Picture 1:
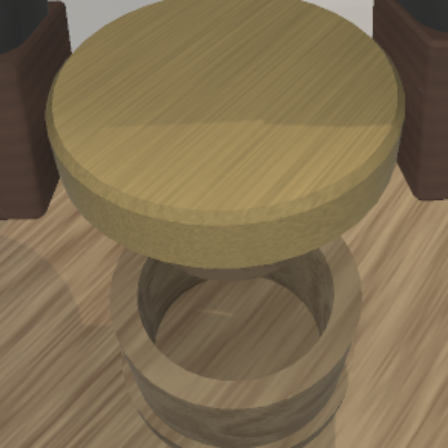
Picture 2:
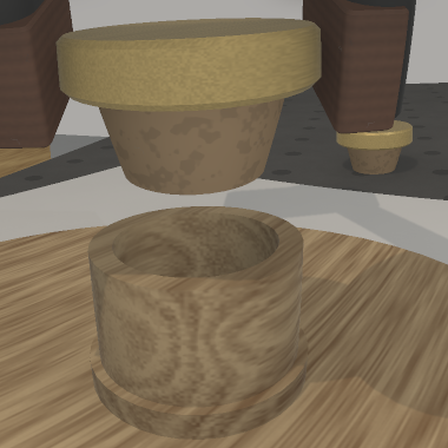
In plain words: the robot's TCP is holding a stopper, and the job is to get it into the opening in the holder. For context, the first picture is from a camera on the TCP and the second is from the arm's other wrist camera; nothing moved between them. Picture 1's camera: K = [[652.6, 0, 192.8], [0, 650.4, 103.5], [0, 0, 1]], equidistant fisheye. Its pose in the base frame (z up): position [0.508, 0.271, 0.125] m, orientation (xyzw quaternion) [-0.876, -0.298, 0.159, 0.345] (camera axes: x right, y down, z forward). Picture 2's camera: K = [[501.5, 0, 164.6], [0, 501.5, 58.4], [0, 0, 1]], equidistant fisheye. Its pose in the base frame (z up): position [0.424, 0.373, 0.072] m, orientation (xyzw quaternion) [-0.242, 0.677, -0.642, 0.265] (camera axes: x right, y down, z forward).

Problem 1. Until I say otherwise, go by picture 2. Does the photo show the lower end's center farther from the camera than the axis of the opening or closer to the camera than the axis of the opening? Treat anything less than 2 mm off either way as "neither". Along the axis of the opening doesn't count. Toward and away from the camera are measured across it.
Closer
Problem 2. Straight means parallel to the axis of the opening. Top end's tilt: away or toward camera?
toward
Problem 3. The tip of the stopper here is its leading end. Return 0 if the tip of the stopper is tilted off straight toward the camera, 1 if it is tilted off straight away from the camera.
1
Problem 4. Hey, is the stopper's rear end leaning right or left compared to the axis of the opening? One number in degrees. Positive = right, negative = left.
-0.2
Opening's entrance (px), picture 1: (235, 289)
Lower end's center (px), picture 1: (230, 211)
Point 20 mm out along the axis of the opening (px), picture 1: (232, 216)
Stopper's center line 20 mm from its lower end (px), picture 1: (224, 100)
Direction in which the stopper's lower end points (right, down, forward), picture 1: [0.07, 0.77, 0.64]
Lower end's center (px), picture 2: (194, 167)
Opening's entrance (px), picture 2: (195, 240)
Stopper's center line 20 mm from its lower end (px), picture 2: (188, 47)
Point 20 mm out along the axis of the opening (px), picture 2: (191, 133)
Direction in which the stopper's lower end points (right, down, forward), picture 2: [0.06, 0.99, 0.13]
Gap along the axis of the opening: 15.0 mm
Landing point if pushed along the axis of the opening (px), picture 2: (197, 249)
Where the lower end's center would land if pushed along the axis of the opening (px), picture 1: (232, 266)
